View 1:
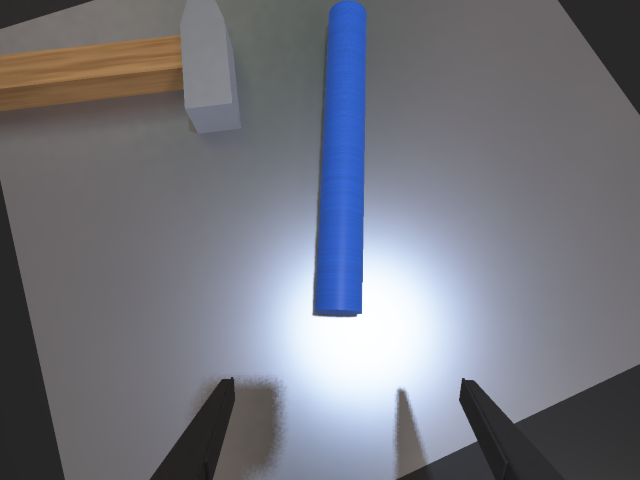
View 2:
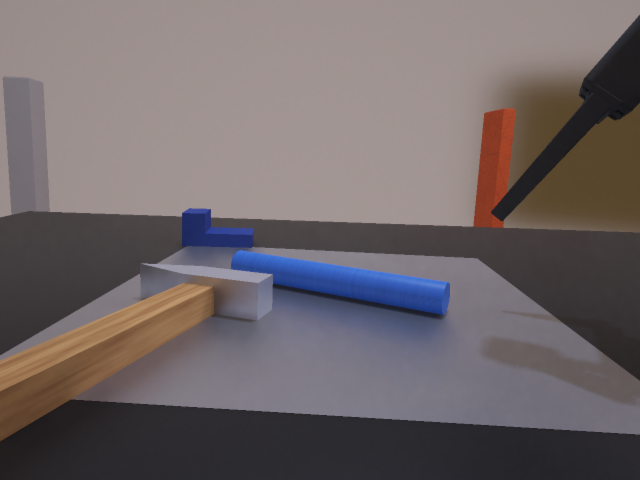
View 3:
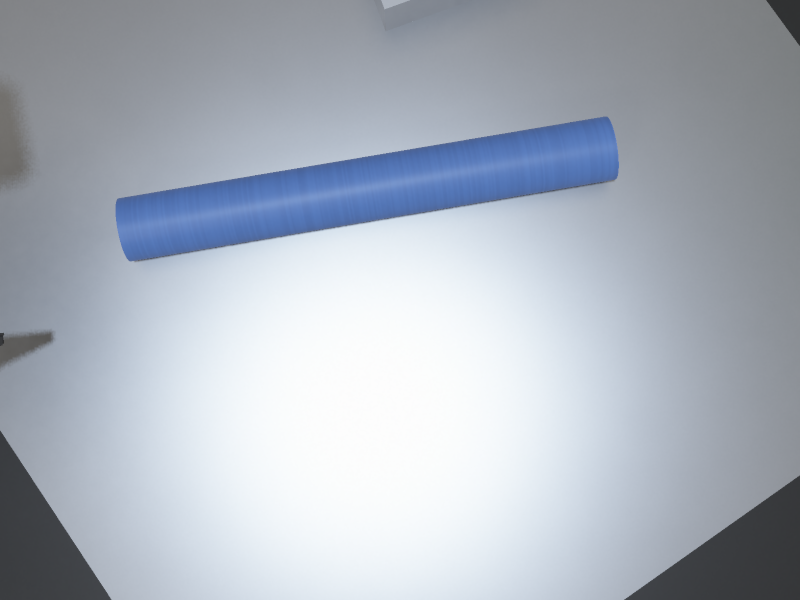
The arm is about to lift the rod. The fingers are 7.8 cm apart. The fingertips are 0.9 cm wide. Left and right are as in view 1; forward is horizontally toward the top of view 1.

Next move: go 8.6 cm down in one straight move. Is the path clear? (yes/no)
no
